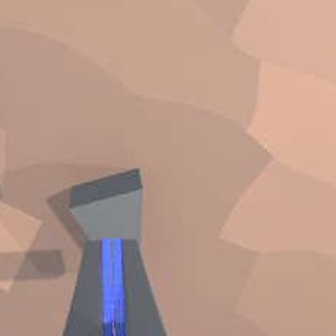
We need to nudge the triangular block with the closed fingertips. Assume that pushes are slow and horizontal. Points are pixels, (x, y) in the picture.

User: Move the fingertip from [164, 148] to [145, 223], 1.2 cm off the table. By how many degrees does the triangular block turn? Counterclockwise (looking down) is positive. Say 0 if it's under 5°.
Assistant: 0
